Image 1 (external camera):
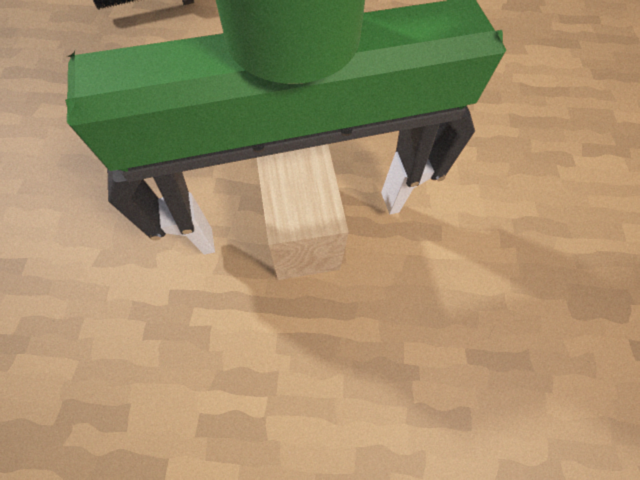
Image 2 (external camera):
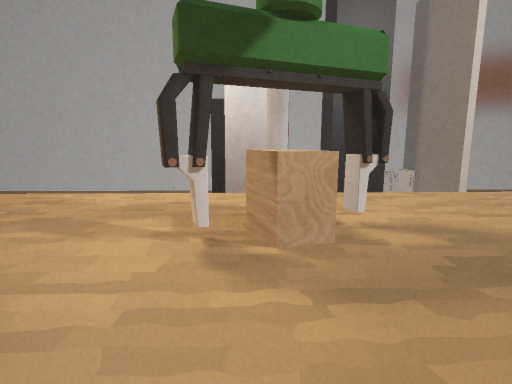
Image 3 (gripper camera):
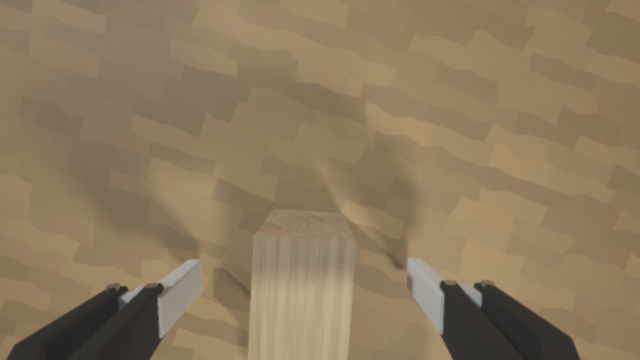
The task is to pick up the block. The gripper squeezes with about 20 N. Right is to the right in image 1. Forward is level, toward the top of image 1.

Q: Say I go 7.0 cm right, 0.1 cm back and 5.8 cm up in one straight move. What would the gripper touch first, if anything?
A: The block
